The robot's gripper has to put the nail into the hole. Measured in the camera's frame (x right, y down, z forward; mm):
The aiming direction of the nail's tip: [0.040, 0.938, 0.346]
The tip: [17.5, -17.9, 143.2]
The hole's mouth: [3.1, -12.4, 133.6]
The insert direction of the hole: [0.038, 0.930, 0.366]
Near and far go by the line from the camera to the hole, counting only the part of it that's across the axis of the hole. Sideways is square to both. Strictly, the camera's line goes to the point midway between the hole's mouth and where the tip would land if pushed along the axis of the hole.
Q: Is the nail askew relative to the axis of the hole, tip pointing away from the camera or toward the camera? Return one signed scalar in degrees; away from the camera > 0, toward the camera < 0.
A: -1
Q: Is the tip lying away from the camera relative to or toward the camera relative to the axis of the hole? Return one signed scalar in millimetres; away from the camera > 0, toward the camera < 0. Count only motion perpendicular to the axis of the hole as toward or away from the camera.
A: 12
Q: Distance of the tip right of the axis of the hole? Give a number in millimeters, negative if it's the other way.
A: 14
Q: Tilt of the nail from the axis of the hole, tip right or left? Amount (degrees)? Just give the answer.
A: 0°
